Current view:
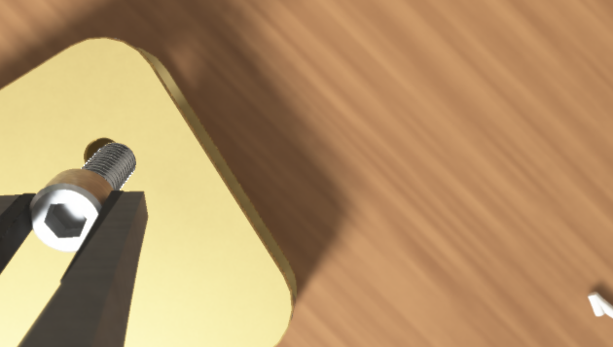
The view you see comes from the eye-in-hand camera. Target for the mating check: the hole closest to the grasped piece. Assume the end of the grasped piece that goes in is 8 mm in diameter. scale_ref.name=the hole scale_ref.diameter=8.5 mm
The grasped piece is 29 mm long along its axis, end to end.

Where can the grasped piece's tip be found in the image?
[117, 160]

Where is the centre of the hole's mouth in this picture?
[103, 156]

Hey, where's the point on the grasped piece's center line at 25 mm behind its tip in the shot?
[73, 211]

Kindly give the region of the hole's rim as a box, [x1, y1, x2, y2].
[83, 137, 122, 175]

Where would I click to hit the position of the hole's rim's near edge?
[122, 154]

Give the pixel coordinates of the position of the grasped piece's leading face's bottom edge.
[121, 177]

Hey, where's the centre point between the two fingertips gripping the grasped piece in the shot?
[76, 202]

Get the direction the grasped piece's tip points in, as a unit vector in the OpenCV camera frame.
[-0.02, -0.32, 0.95]

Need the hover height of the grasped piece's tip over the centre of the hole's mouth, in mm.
15 mm

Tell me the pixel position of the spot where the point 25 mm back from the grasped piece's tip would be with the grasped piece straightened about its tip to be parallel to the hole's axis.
[70, 165]

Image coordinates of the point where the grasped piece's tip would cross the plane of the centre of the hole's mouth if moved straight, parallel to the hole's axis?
[137, 157]

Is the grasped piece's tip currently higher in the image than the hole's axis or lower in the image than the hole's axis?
Lower

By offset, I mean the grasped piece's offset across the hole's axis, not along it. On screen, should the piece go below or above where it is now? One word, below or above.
above

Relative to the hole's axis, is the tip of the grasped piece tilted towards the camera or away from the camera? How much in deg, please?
Towards, 2 degrees

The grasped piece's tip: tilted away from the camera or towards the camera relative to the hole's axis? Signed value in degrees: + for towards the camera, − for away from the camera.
2

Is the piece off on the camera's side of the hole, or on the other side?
the camera's side

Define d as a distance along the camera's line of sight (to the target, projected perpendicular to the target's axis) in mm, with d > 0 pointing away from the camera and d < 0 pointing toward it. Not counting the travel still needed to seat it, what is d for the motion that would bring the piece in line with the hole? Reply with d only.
8

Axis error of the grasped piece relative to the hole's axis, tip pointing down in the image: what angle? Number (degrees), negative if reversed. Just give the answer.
-18

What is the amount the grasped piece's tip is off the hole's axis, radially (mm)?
8 mm
